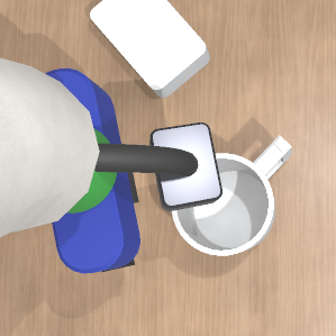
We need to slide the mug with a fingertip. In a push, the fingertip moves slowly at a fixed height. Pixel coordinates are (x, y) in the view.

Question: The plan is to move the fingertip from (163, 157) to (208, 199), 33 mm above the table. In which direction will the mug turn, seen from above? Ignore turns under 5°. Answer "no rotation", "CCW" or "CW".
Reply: CCW
